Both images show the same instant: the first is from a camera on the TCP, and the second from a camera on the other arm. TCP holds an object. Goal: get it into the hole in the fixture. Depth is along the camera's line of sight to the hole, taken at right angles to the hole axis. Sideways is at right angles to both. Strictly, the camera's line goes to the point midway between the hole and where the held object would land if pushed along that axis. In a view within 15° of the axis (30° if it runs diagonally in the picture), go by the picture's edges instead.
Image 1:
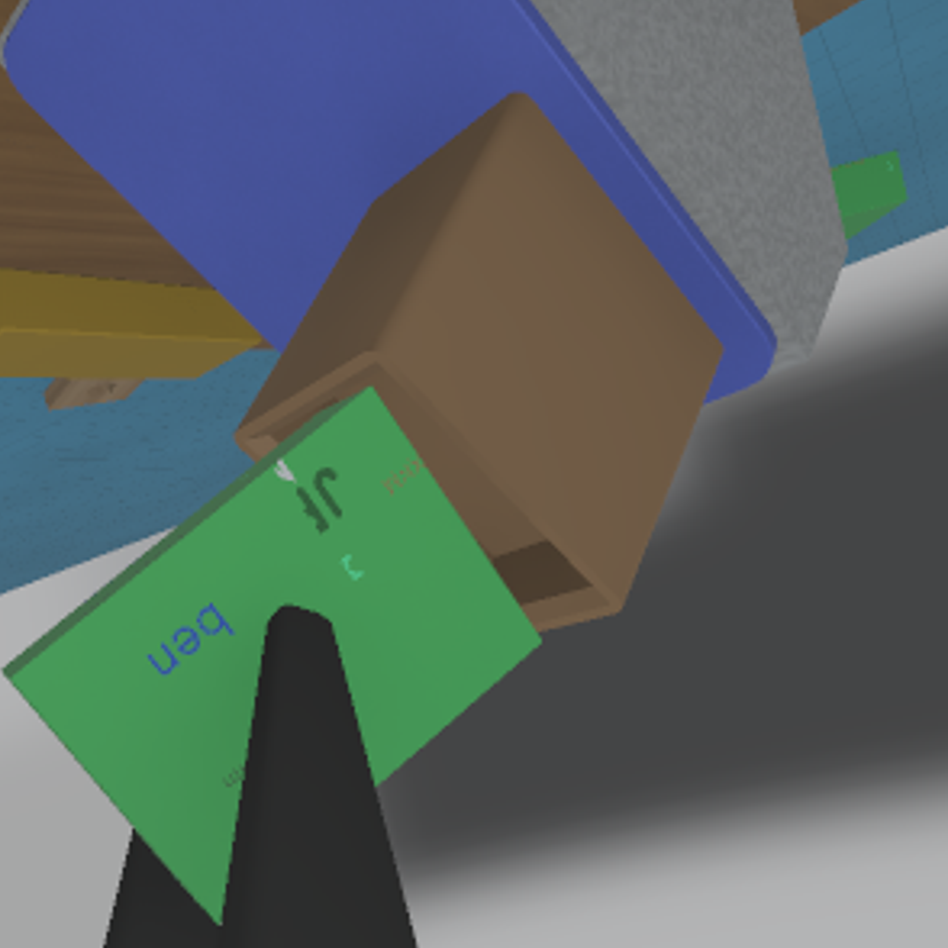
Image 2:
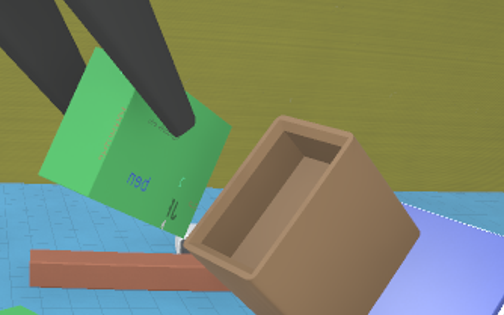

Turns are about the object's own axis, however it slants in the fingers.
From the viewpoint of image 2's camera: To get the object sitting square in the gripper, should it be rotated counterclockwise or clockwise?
counterclockwise

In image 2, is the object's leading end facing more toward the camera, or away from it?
away

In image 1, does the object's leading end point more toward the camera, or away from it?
away

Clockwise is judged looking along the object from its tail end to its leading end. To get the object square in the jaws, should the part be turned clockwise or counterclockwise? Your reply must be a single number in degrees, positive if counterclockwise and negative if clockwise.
19
